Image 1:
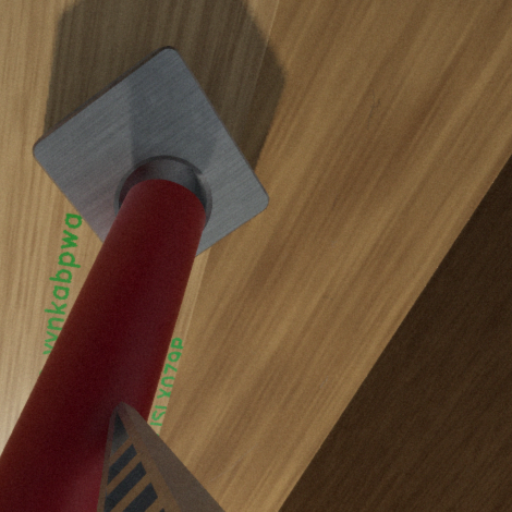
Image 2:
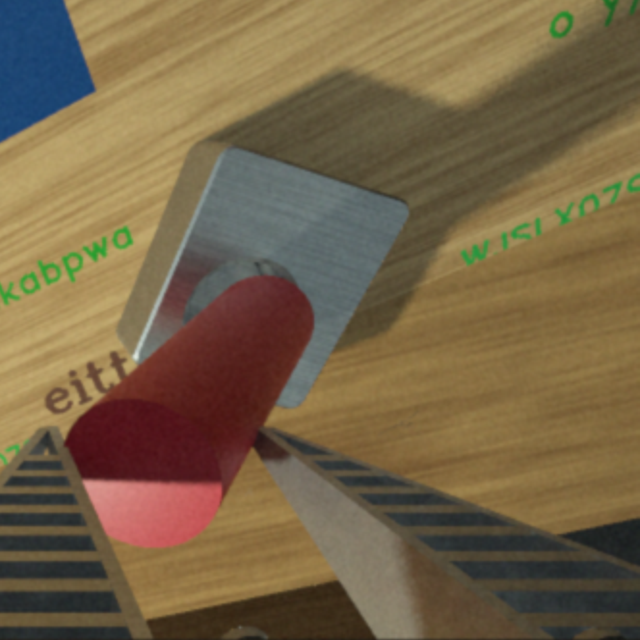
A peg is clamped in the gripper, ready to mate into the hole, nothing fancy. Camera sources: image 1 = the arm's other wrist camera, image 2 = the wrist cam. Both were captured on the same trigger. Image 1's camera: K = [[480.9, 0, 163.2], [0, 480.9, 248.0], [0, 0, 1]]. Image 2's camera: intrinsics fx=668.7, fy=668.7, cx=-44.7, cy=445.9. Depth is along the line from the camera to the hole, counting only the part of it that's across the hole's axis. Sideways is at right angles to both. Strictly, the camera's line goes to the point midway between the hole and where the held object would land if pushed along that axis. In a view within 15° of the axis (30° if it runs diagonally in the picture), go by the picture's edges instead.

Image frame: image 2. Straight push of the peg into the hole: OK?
Not yet. Tilt the peg's back end 33° right, pivoting on its tip. Shift the peg 1.9 mm down in the image. Then slide it straight in.
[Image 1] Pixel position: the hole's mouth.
(163, 205)
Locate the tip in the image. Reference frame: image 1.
(164, 212)
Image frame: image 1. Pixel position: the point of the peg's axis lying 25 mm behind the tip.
(146, 259)
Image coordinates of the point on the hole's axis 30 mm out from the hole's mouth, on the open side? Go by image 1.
(173, 227)
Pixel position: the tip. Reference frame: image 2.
(260, 324)
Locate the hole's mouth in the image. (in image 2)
(241, 316)
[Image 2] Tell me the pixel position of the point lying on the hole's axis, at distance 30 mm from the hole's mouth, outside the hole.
(277, 343)
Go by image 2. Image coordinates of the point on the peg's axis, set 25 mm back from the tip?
(243, 344)
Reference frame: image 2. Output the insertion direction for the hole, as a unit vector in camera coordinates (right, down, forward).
[0.00, -0.46, 0.89]
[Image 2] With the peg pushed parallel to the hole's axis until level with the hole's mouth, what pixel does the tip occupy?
(242, 311)
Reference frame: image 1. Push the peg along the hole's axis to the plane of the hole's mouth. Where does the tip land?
(160, 202)
